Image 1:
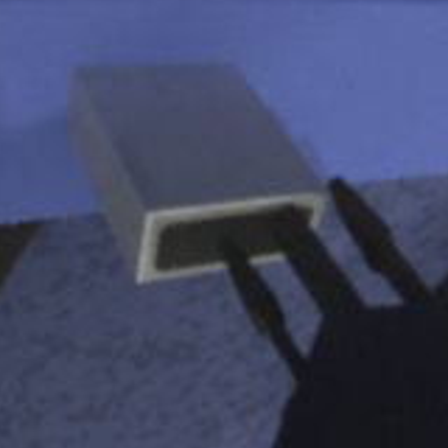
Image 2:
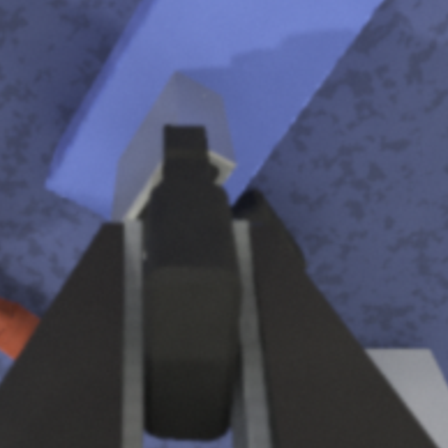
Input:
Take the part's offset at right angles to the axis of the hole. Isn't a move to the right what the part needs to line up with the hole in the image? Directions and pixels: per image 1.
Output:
No
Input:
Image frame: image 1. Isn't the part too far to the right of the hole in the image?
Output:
Yes
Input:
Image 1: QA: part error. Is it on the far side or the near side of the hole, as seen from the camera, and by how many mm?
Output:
Far side, 2.0 mm
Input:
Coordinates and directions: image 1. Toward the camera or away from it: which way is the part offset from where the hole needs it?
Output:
Away
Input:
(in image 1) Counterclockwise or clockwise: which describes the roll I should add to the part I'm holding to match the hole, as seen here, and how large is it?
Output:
Clockwise, 29°.
